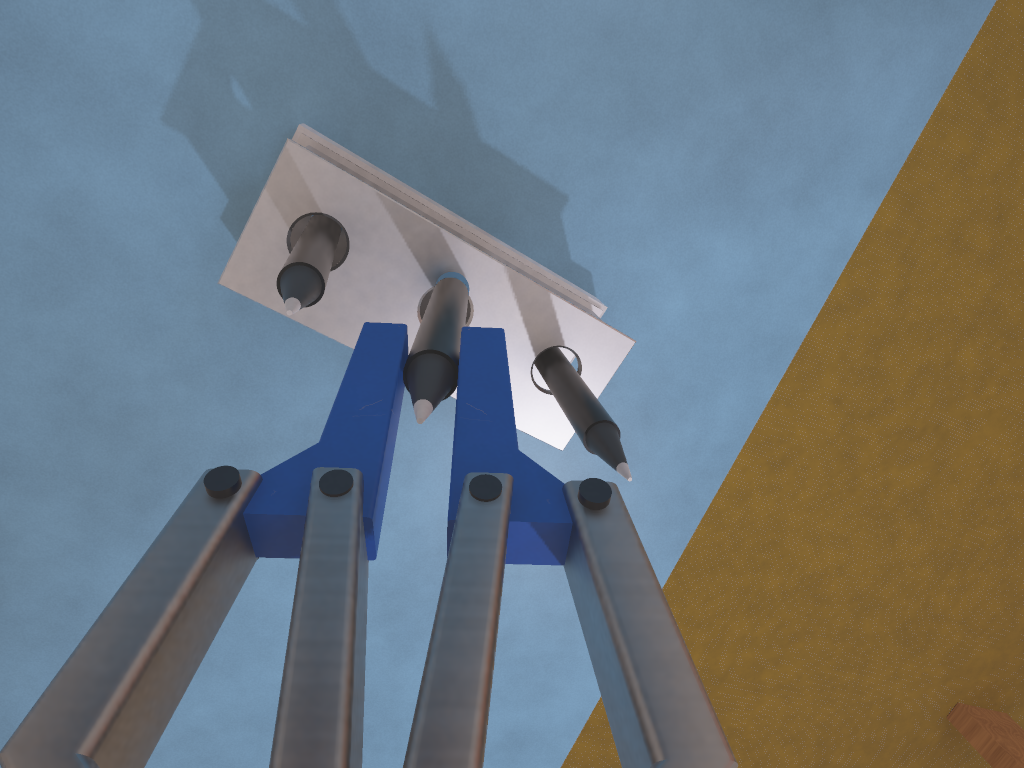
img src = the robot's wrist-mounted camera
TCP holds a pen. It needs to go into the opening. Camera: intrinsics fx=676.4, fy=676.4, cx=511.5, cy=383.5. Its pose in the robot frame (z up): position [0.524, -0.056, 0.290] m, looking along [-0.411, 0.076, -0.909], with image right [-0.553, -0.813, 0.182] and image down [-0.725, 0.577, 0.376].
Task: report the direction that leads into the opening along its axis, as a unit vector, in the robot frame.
[0.00, 0.00, -1.00]
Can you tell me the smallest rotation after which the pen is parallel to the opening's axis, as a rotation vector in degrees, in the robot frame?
[5, -8, 0]
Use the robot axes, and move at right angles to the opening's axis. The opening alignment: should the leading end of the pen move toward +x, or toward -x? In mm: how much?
-x, 4.8 mm
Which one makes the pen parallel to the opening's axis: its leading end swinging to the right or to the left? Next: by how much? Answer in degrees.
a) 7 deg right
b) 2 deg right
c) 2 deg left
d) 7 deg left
d
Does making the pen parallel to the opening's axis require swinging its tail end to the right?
Yes
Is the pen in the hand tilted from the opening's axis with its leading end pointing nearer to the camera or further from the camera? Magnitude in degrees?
Further, 6 deg
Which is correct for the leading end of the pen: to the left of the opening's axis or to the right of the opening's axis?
Right
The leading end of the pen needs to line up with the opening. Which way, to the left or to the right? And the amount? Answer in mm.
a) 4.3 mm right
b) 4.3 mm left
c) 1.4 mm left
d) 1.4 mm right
b
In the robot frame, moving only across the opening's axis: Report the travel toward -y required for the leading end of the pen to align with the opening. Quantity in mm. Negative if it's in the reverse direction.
-5.9
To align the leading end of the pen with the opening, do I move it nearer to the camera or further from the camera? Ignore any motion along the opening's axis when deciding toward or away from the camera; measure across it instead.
Further
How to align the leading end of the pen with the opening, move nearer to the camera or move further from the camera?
Further
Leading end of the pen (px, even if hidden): [452, 288]
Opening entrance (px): [445, 311]
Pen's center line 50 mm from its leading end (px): [442, 329]
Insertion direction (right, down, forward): [-0.18, -0.38, 0.91]
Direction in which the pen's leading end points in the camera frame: [-0.04, -0.32, 0.95]
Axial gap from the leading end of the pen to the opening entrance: 0.8 mm
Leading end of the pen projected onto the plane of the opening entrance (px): [452, 287]
